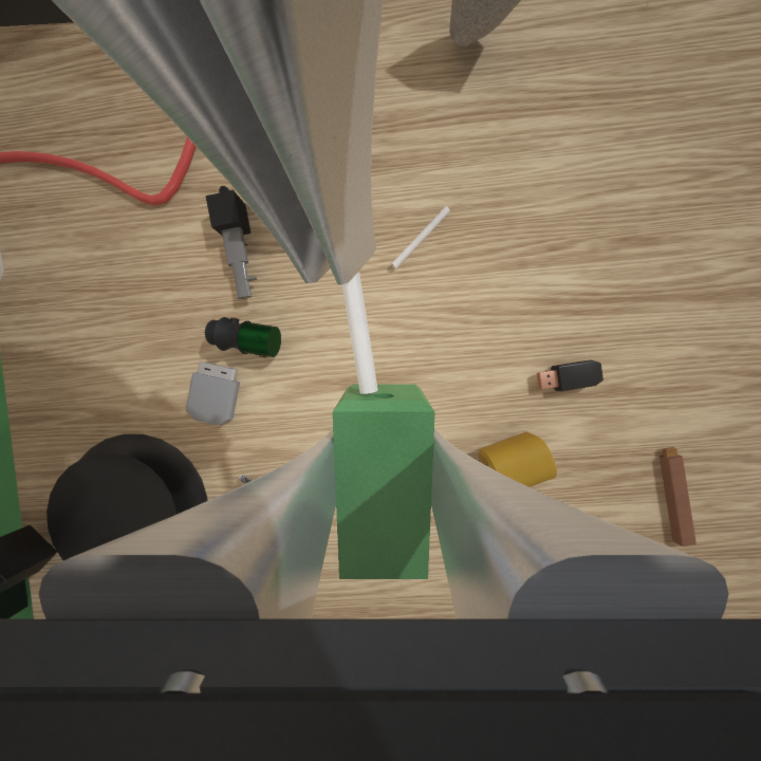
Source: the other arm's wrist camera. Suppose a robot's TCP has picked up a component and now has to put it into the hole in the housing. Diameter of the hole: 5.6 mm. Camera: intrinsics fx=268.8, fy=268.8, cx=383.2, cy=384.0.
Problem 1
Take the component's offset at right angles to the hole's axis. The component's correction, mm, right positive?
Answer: 4.1 mm
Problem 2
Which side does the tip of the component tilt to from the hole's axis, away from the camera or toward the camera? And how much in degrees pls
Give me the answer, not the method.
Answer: Toward, 4°
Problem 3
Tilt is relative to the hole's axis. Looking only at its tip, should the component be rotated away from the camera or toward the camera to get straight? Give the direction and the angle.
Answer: Away from the camera, 4°
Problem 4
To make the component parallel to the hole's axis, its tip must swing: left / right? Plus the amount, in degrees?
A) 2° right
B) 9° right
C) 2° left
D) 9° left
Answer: D
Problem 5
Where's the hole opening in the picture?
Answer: (384, 395)
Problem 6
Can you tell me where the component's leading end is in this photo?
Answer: (369, 393)
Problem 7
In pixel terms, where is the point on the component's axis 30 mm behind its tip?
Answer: (351, 282)
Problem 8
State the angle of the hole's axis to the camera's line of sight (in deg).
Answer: 76°
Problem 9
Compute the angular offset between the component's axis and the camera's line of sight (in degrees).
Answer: 80°
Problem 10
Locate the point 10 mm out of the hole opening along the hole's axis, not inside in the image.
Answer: (384, 359)
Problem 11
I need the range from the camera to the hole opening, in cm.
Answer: 7.4 cm
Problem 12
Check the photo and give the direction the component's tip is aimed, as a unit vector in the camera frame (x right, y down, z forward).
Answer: [0.15, 0.98, 0.15]
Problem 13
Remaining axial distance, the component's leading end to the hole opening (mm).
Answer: 0.5 mm
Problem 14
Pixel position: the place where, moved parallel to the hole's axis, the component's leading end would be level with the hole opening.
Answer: (369, 394)
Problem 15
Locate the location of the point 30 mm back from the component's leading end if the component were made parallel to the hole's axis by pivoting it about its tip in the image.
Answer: (367, 279)
